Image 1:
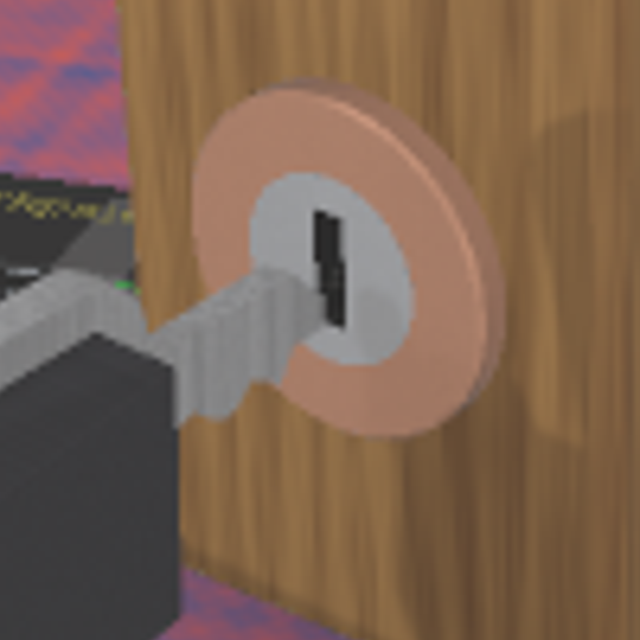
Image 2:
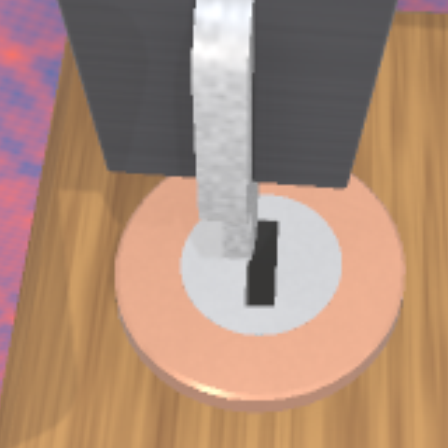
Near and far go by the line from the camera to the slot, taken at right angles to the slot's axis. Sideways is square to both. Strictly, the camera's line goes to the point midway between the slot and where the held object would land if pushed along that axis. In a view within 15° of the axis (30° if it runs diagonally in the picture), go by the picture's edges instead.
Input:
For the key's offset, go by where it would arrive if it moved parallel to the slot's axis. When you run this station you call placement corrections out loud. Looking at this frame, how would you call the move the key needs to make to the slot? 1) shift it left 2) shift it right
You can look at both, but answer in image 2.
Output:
2
